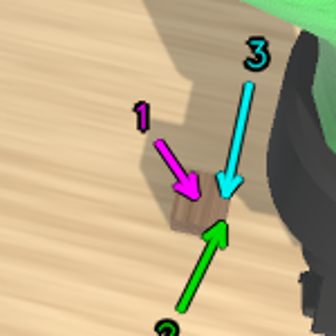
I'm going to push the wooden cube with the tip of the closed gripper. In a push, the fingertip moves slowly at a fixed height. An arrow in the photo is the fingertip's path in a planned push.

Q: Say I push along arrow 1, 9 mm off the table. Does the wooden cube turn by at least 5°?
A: No
